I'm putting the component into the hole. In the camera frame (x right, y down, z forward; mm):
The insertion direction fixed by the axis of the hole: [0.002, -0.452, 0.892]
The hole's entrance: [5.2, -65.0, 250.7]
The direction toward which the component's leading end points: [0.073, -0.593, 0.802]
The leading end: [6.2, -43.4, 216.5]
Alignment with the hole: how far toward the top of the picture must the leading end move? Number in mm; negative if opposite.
+3.9
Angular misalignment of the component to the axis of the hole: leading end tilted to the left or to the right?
right
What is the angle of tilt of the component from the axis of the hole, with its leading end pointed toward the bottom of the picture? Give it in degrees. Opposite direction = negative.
-9.6
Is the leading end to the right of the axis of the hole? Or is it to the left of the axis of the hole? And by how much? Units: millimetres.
1.1 mm right
